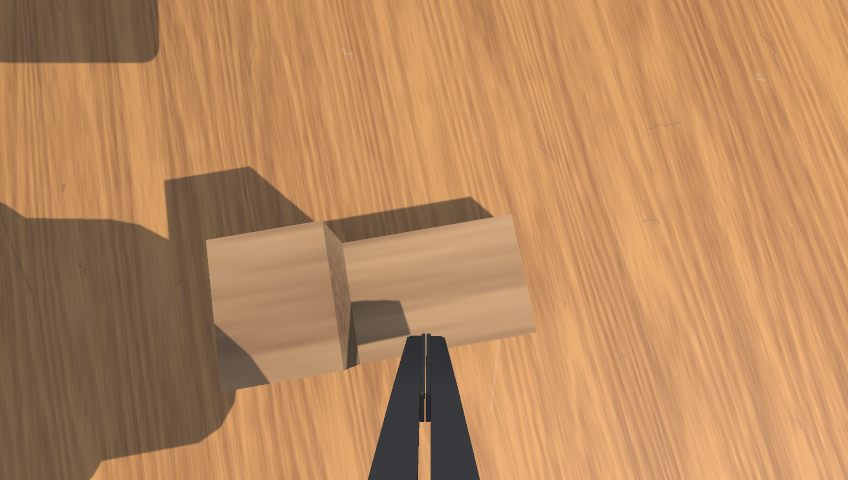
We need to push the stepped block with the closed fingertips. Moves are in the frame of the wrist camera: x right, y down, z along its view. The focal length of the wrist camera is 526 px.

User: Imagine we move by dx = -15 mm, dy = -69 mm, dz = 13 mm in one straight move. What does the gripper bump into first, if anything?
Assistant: Nothing

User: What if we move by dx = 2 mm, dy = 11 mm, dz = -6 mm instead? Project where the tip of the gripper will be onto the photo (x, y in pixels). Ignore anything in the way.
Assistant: (436, 399)

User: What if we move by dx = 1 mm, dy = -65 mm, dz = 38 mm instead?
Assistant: (428, 112)

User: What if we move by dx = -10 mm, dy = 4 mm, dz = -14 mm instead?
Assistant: (380, 378)

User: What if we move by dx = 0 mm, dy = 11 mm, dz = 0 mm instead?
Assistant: (425, 392)

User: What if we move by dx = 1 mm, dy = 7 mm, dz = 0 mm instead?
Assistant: (429, 376)

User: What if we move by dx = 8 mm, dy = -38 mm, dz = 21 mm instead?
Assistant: (455, 194)
